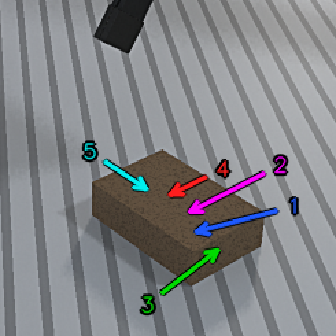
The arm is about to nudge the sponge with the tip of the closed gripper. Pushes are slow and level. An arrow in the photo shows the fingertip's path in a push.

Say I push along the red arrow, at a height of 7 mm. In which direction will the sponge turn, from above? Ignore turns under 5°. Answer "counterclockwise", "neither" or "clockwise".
counterclockwise
